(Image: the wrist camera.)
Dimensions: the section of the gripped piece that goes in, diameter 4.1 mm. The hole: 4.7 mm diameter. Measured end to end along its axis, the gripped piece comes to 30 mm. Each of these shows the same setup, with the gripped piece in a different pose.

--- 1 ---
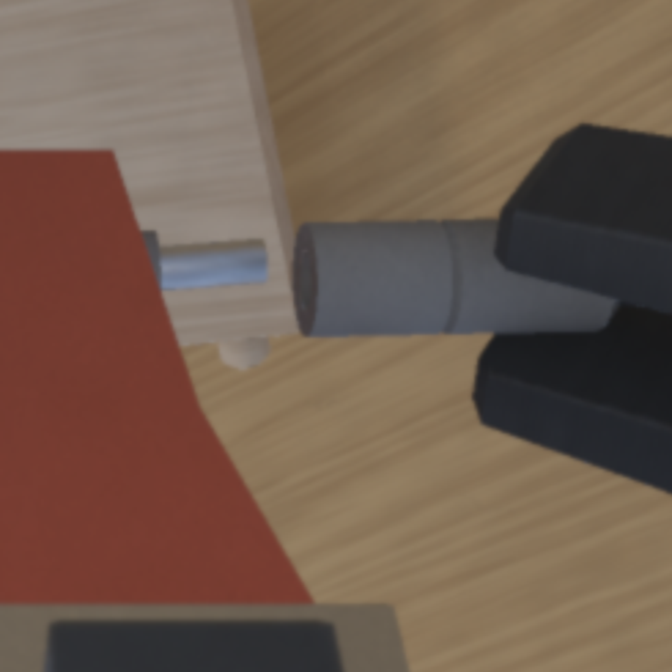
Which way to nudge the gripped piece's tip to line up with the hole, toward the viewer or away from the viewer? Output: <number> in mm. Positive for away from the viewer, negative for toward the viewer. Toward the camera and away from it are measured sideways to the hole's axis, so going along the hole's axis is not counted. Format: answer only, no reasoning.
-15.0
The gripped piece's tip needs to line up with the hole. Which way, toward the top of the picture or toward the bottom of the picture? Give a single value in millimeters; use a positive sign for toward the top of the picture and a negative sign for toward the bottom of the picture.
-1.7
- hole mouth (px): (304, 280)

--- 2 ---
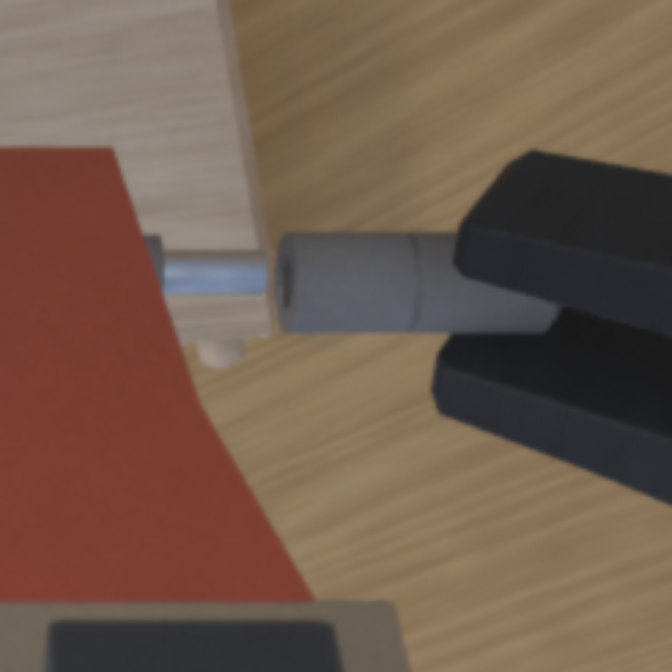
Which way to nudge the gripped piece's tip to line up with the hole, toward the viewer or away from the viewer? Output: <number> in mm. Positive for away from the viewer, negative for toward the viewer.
1.4
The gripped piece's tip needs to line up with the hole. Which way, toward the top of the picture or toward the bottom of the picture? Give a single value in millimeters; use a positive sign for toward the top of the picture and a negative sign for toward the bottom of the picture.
-0.9
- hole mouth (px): (285, 282)

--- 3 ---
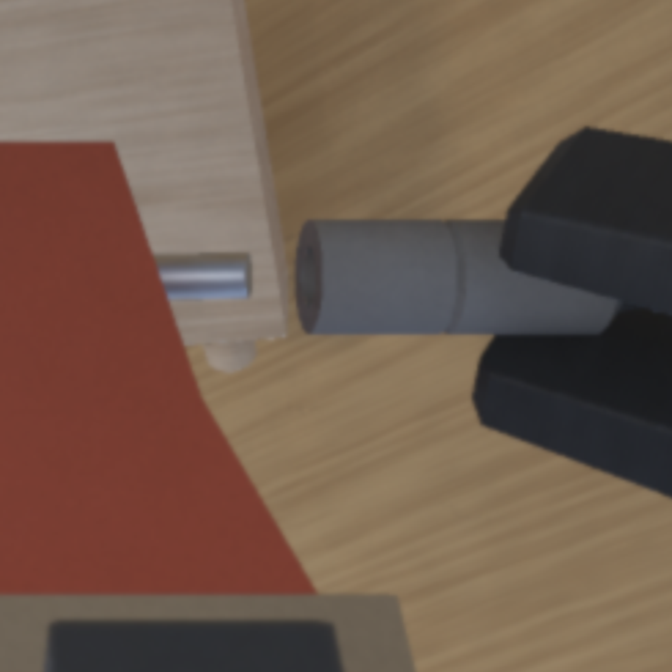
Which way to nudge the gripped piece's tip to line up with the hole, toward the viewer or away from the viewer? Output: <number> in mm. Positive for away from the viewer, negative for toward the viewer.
-9.5
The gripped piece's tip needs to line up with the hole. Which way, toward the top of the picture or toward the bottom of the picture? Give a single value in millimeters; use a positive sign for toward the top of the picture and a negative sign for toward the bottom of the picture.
-0.1
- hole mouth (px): (308, 276)

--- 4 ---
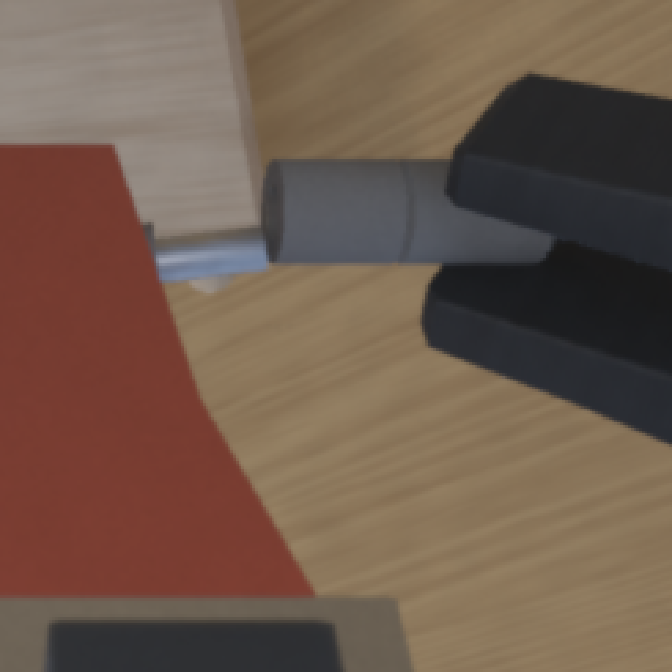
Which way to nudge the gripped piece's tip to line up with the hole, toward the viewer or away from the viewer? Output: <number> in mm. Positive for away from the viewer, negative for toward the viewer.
-0.7
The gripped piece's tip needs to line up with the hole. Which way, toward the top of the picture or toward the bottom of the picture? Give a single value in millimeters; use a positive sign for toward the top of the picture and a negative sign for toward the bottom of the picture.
3.2
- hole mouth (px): (272, 211)

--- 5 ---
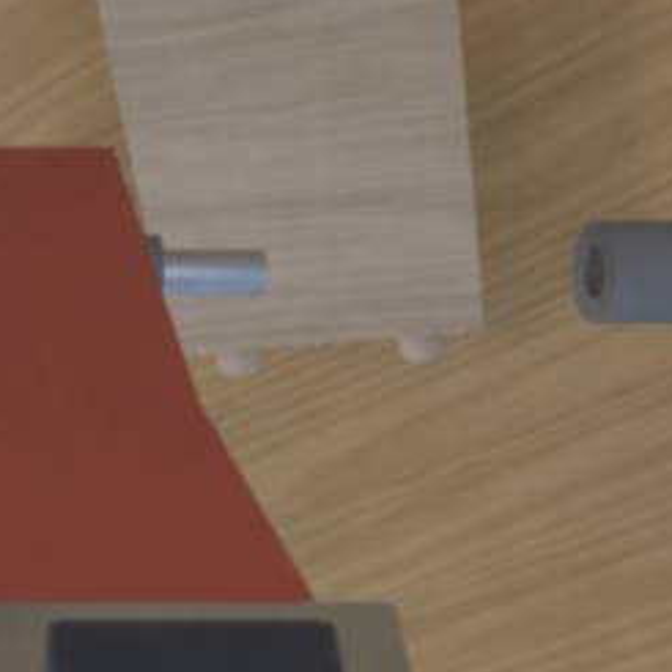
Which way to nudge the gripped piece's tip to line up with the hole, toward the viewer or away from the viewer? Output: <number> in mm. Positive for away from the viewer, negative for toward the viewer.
0.0
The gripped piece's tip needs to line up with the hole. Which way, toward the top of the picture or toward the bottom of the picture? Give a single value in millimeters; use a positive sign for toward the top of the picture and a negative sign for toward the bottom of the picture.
0.0
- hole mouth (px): (593, 272)

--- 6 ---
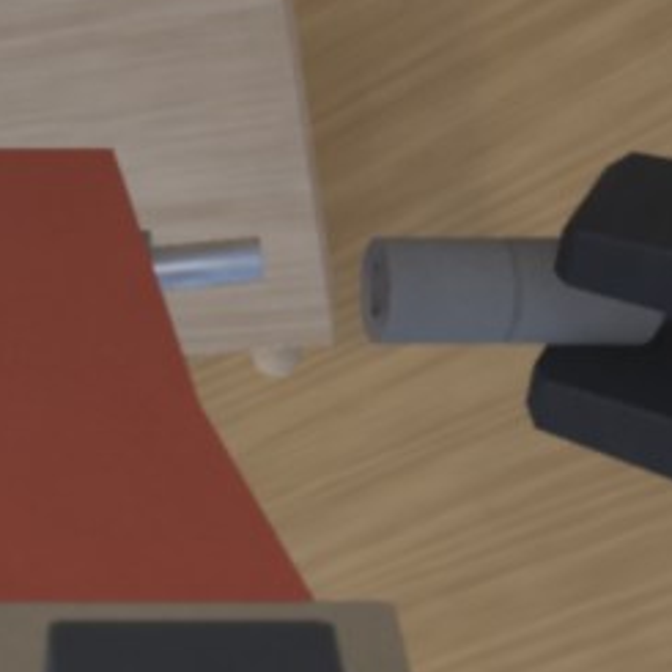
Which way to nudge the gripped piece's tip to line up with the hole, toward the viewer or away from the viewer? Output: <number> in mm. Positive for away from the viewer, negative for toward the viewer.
-2.2
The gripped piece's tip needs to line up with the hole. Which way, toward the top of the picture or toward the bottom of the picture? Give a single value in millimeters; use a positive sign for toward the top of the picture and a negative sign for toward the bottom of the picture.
-2.8
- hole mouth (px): (374, 290)

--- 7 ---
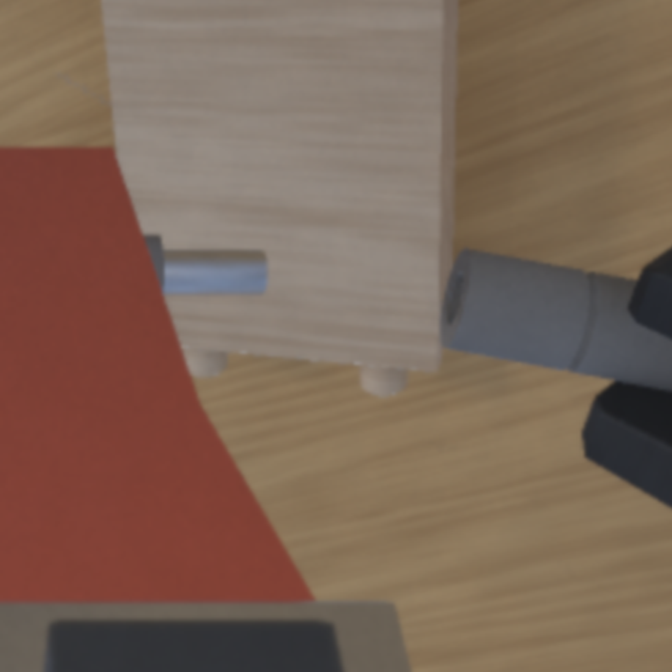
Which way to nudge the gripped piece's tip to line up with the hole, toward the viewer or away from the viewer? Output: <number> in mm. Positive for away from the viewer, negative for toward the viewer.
3.6
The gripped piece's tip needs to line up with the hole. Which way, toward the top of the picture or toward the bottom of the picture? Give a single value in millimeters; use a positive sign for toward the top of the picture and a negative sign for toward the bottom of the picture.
0.9
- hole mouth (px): (454, 298)

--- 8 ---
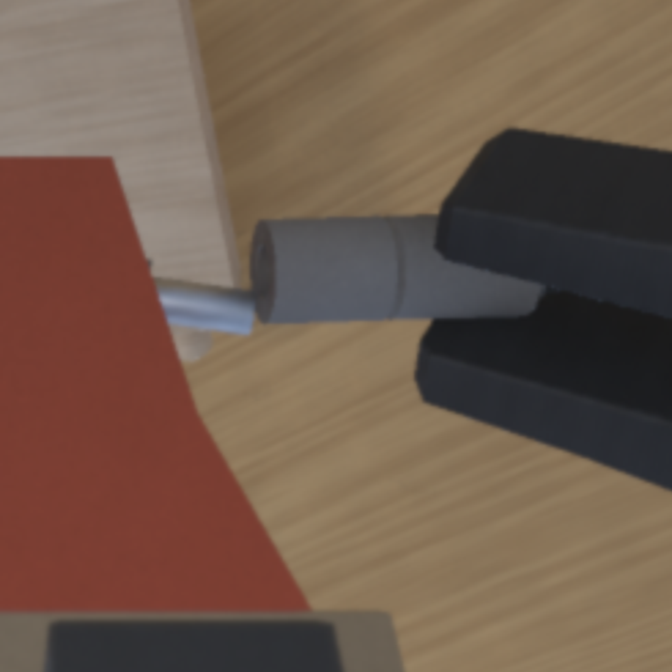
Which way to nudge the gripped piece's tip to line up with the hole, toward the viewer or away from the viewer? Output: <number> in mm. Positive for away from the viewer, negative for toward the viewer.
-1.9
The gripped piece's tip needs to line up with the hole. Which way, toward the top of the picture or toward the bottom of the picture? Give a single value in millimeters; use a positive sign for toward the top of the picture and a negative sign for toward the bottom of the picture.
3.7
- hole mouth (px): (262, 272)
